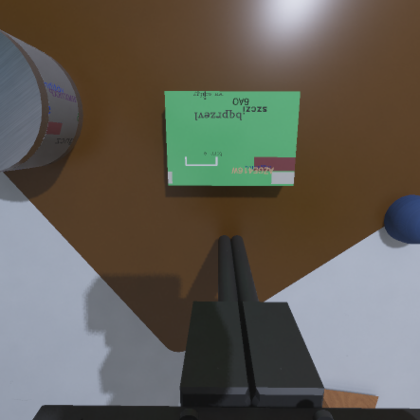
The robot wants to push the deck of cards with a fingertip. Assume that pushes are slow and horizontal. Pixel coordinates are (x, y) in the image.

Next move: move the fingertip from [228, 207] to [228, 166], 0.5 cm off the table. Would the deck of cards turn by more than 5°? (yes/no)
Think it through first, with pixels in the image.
In the image, it goes mostly up.
The center of mass is at [230, 140].
The push's line passes through the center of mass.
Pushing up, through the center of mass, slides it with almost no turn.
Answer: no
